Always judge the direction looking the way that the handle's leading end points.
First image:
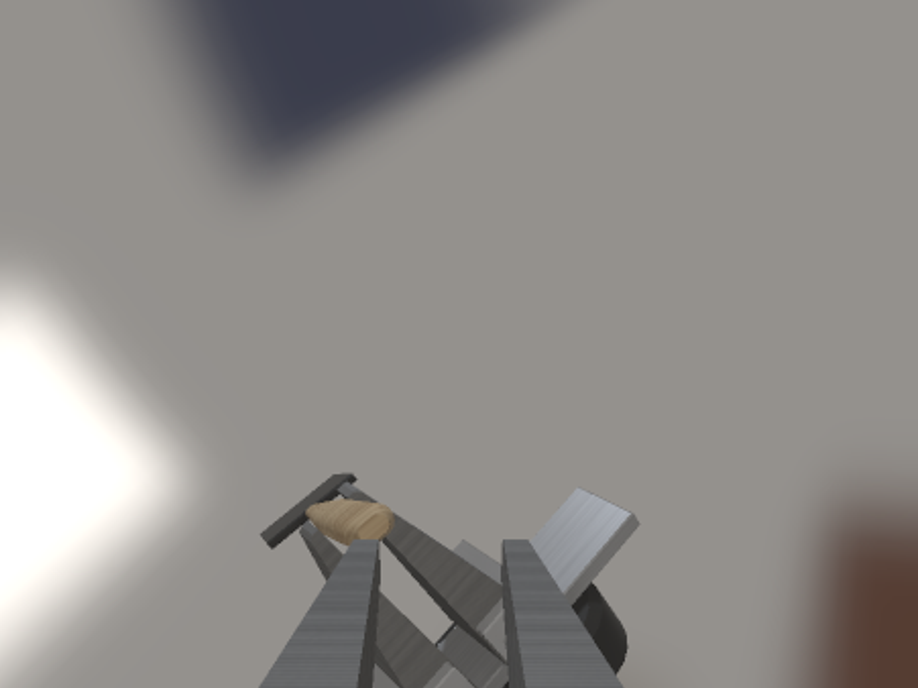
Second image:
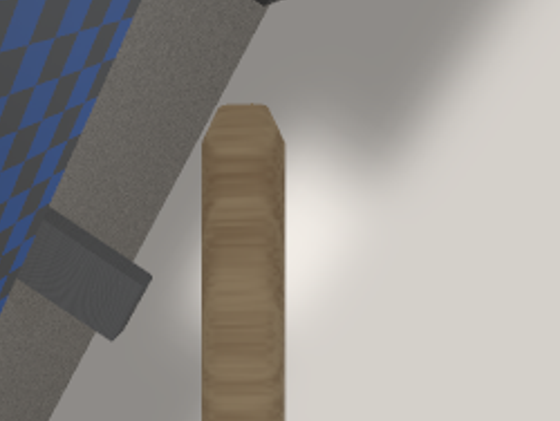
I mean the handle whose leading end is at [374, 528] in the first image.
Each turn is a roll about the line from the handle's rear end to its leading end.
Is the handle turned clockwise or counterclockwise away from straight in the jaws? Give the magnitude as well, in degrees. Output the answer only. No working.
Counterclockwise, 7 degrees
